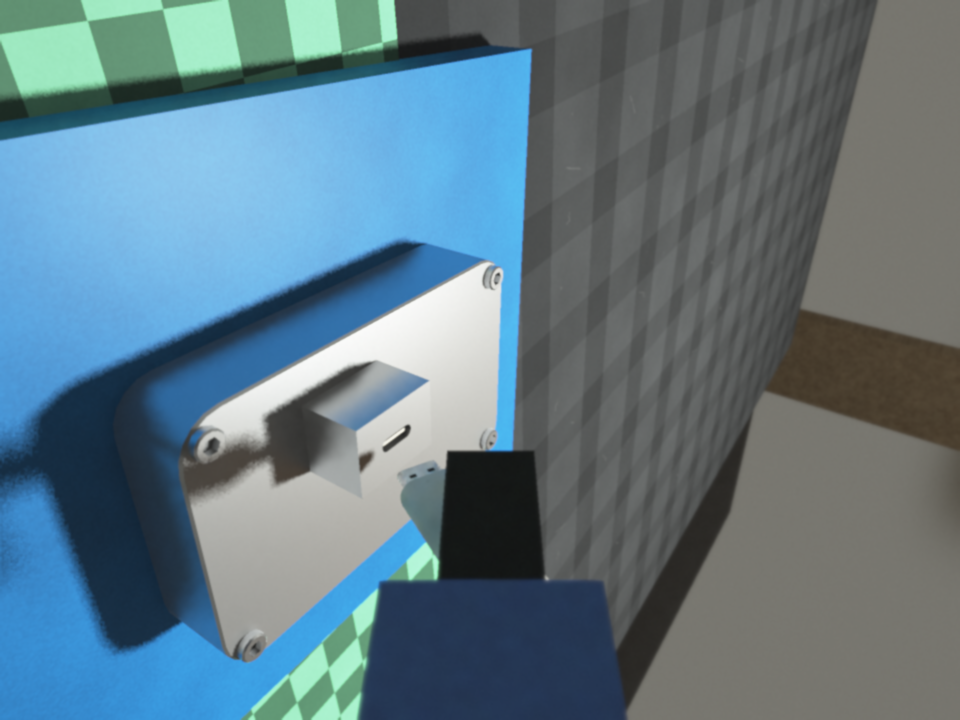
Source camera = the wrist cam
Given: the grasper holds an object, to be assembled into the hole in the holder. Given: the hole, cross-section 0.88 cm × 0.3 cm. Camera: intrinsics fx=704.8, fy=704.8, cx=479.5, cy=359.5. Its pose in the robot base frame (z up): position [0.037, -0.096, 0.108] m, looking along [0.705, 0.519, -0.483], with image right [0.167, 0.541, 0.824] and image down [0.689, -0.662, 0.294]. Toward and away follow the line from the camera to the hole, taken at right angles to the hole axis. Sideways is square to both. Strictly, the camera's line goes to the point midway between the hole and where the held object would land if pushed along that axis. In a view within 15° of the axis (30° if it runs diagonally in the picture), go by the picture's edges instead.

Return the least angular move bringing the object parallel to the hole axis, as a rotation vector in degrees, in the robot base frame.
[-26, 17, 0]
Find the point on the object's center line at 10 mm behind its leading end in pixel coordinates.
[436, 496]
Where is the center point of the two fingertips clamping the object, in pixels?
[490, 542]
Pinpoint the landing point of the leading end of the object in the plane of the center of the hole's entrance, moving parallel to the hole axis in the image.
[384, 454]
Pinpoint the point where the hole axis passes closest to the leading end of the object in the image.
[429, 452]
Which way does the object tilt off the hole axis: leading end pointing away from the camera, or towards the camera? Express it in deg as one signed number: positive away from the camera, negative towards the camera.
27
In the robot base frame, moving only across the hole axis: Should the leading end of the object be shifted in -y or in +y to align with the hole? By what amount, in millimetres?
+y, 4.3 mm
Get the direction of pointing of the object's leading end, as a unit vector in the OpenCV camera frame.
[-0.43, -0.34, 0.84]
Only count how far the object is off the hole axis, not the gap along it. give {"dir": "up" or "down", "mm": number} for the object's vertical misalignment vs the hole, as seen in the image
{"dir": "down", "mm": 4.0}
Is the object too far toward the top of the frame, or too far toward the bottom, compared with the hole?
Too far toward the bottom
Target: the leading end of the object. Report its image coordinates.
[416, 470]
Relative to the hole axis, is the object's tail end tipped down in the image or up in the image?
down
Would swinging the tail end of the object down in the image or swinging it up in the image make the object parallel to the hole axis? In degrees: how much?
up, 15°
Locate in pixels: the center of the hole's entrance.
[397, 438]
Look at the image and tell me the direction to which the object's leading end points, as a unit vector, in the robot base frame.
[0.28, 0.43, -0.86]
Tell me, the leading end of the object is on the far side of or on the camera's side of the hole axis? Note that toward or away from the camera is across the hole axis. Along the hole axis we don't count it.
camera's side
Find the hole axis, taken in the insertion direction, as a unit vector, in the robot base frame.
[0.00, 0.00, -1.00]
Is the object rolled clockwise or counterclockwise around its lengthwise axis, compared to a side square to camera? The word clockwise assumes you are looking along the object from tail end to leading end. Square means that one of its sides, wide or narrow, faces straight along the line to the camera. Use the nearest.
clockwise
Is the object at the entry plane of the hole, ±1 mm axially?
no
